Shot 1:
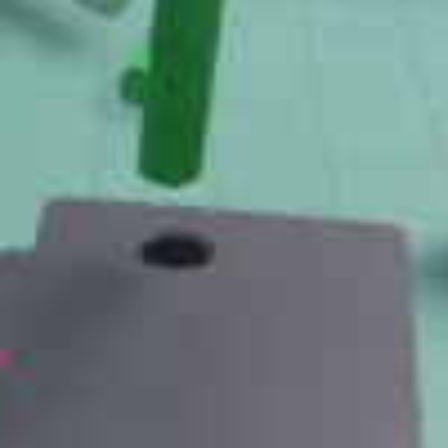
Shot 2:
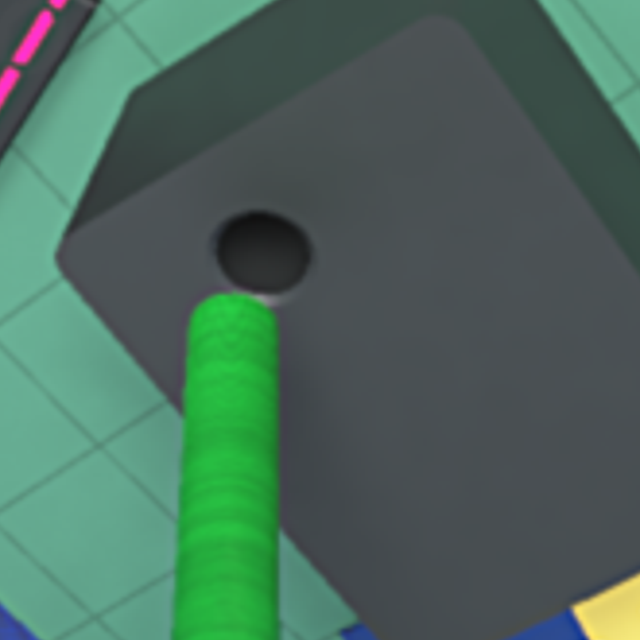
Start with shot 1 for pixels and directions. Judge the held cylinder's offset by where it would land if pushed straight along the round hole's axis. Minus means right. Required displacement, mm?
-1.6 mm
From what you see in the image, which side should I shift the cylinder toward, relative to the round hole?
The right
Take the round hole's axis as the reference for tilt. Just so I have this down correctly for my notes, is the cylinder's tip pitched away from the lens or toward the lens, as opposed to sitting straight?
Away
